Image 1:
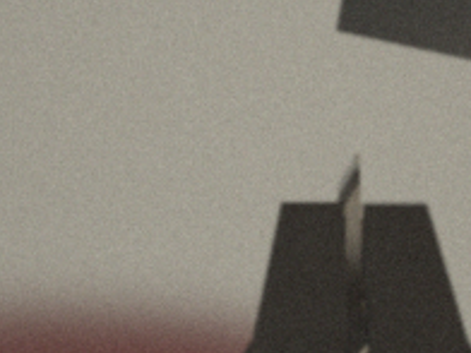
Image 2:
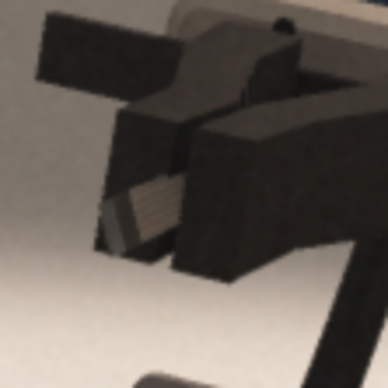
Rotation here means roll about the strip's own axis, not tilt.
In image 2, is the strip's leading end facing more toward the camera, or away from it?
Toward
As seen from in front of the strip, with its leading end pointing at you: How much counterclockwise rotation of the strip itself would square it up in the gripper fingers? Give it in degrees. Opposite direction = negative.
-25
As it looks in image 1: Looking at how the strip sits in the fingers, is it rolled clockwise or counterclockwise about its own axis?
Clockwise
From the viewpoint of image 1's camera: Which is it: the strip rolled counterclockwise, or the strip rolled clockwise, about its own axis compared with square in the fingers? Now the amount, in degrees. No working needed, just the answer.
25 degrees clockwise
